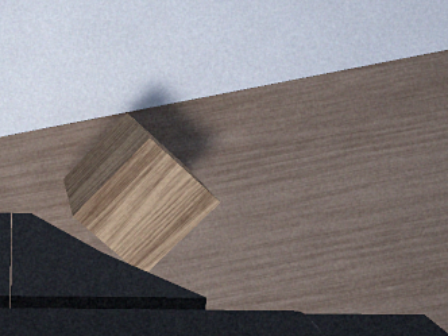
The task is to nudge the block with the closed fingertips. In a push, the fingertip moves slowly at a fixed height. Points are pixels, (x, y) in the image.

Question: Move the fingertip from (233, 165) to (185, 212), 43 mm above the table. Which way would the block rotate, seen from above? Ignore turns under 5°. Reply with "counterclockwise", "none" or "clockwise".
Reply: clockwise
